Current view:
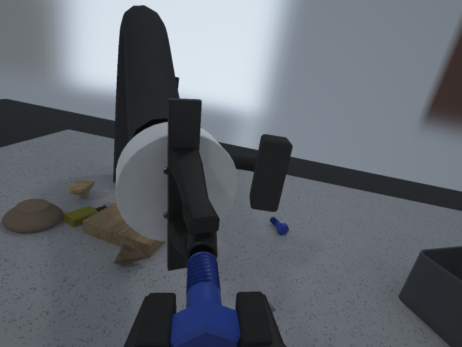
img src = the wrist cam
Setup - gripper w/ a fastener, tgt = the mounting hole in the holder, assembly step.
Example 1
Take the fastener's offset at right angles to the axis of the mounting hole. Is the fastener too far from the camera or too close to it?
Too close to the camera, by 13.8 mm.
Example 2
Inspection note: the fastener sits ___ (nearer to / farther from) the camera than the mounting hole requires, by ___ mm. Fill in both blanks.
Nearer to, 13.8 mm
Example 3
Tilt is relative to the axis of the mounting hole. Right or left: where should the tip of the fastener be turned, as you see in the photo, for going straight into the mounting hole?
right
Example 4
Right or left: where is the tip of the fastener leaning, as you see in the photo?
left
